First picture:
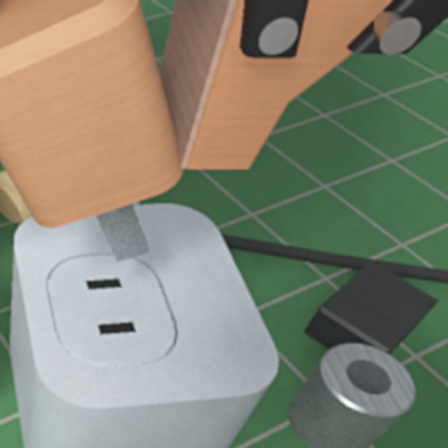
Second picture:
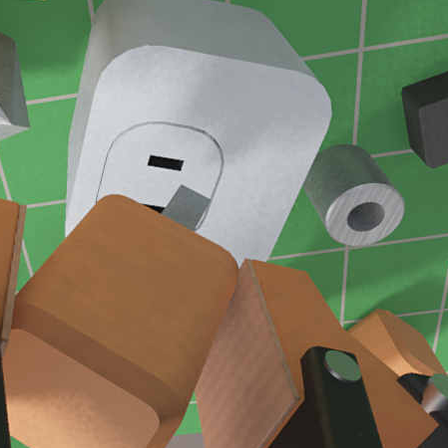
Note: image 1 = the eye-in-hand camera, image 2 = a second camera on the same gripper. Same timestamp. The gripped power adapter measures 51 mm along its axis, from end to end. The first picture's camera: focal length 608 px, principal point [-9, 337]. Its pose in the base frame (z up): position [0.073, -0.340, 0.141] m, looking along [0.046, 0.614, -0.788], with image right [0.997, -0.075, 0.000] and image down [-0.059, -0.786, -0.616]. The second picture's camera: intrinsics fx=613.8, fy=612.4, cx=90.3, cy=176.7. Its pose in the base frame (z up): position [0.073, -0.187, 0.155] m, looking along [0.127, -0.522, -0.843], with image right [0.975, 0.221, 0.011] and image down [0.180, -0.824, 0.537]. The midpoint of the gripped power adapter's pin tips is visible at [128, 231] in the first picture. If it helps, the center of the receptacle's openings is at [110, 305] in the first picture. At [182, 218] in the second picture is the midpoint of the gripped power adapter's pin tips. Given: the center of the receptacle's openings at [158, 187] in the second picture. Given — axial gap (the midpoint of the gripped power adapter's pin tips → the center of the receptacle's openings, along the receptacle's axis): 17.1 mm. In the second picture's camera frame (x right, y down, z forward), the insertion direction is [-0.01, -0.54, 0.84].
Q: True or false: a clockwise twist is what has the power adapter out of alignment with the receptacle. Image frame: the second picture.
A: True
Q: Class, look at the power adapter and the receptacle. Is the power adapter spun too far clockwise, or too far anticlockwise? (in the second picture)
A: clockwise
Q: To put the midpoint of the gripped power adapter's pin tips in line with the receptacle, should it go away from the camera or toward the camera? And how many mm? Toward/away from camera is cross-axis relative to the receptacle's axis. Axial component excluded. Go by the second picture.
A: Away, 3 mm
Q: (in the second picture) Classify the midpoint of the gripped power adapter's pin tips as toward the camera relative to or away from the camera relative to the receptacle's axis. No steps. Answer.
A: Toward
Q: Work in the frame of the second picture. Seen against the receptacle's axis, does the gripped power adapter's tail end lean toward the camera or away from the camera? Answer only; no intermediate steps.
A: Toward
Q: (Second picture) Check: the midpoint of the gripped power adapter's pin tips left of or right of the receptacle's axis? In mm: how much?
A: Right, 4 mm
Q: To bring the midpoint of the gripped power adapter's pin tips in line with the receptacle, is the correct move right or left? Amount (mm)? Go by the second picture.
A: Left, 4 mm
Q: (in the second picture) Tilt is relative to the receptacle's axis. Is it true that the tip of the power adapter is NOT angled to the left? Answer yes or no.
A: yes
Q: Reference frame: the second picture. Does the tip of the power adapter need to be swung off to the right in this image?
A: No.
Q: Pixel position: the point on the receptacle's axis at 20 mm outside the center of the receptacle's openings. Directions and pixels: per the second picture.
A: [168, 243]
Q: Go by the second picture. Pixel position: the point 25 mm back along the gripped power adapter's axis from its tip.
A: [137, 294]
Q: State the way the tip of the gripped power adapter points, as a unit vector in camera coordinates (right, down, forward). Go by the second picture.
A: [0.42, -0.44, 0.80]
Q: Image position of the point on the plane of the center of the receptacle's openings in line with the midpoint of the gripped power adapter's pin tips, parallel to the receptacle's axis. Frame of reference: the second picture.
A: [172, 172]
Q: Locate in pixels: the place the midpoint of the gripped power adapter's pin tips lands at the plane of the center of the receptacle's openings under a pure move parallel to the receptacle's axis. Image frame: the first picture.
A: [114, 289]
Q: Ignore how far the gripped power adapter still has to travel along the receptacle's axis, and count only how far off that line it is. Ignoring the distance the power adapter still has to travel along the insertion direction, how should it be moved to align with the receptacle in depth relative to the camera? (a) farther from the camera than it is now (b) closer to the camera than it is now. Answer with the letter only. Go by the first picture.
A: b
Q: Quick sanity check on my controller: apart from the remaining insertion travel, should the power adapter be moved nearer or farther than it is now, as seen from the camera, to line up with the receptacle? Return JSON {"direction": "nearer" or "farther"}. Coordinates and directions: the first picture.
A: {"direction": "nearer"}
